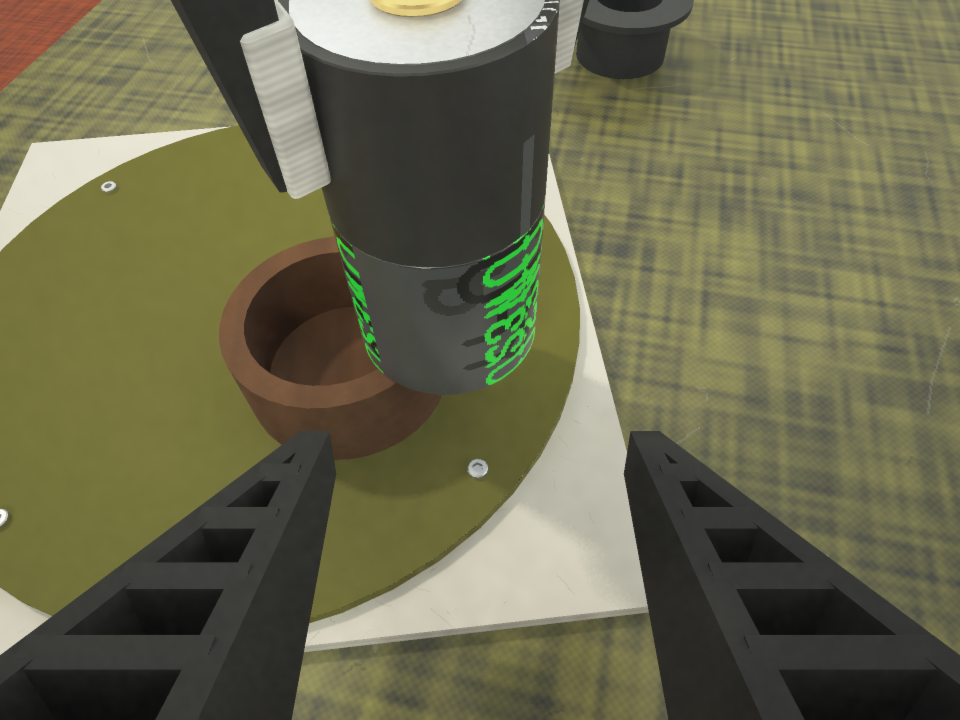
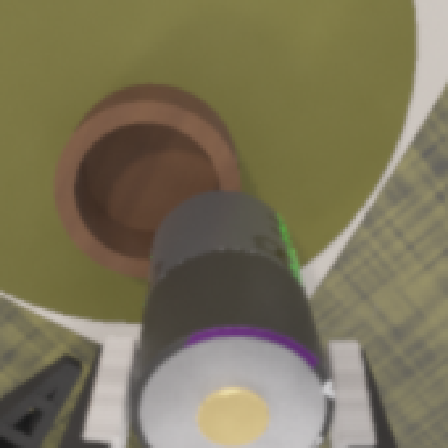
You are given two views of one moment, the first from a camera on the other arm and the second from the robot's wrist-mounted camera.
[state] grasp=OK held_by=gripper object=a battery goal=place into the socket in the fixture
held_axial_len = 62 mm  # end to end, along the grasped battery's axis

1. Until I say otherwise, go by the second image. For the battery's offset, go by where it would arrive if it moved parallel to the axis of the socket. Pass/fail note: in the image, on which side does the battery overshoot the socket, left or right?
Right
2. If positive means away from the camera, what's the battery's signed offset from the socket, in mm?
+14.5 mm
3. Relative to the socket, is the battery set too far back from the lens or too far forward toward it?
Too far back from the lens, 14.5 mm.
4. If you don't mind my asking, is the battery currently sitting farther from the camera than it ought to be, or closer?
farther
